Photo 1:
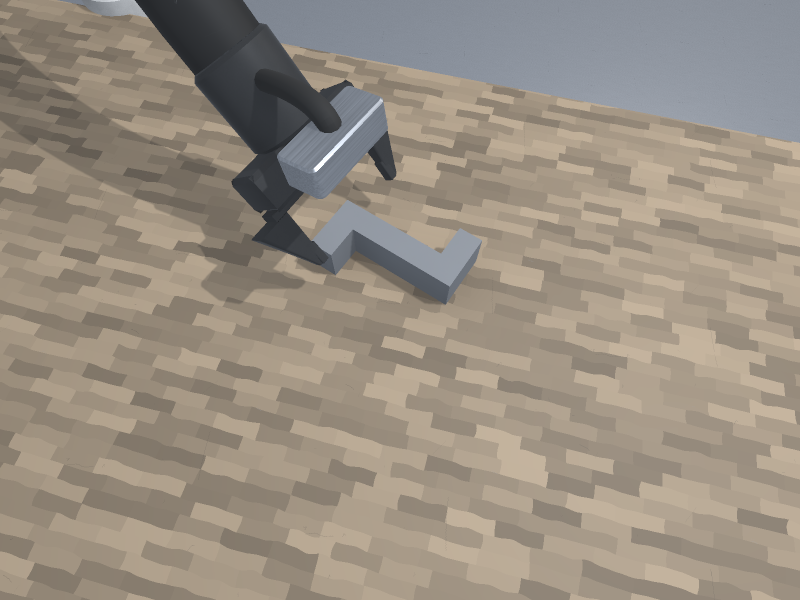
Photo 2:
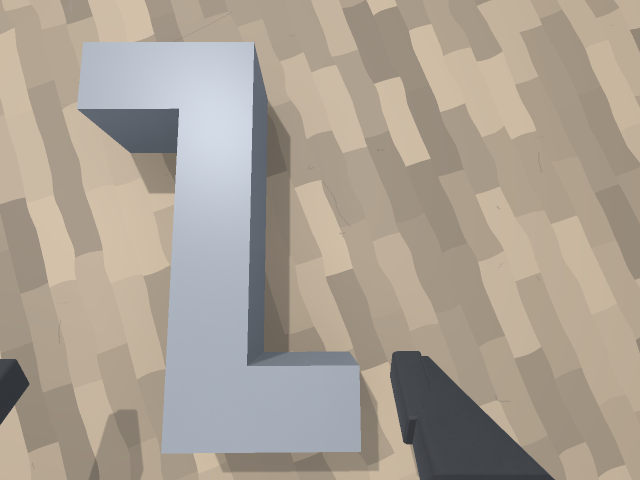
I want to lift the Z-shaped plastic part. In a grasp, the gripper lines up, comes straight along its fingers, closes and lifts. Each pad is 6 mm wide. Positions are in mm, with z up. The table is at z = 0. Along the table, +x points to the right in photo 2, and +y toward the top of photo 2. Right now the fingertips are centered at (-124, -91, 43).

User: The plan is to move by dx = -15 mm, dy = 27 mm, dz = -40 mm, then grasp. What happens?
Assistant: A finger hits the Z-shaped plastic part on the way in.

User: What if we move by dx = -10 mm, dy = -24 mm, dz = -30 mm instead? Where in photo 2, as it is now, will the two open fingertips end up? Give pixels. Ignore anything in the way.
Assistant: (51, 438) and (343, 432)
